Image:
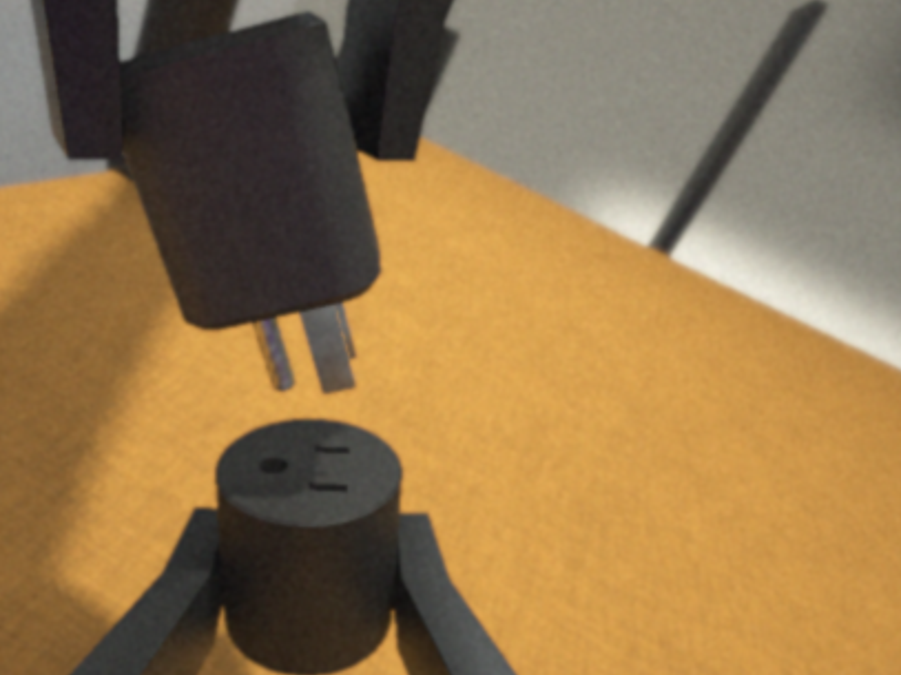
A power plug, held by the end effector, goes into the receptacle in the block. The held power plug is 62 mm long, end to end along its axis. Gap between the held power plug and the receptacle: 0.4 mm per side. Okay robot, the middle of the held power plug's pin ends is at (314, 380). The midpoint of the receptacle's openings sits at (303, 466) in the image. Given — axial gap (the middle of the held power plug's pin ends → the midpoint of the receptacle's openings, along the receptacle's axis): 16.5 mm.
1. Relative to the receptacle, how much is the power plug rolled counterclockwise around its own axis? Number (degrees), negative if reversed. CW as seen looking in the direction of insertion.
1
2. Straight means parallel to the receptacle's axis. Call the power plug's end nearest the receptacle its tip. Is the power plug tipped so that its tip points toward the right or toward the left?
Its tip points toward the right.
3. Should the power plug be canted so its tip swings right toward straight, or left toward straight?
Left
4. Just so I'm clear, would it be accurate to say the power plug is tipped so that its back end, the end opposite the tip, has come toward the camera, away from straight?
No
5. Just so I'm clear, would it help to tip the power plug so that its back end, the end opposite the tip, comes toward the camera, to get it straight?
Yes
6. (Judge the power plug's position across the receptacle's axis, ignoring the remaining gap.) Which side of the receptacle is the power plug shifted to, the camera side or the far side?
The far side, 5 mm.
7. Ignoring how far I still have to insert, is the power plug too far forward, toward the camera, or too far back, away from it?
It's too far back.
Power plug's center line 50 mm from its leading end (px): (236, 113)
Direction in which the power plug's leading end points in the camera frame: [0.24, 0.88, 0.40]
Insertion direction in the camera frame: [-0.03, 0.90, 0.44]
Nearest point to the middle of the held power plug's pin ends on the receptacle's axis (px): (303, 392)
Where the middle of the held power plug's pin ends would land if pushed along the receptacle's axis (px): (314, 453)
